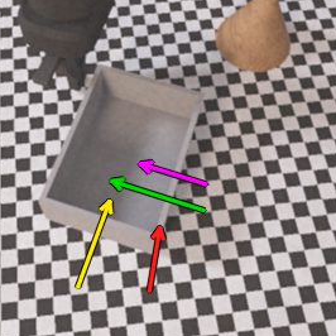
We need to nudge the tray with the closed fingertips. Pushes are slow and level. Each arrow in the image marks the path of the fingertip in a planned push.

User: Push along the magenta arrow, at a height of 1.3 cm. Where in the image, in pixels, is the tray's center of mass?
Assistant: (125, 158)

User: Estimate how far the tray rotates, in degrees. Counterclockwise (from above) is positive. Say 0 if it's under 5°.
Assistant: 0
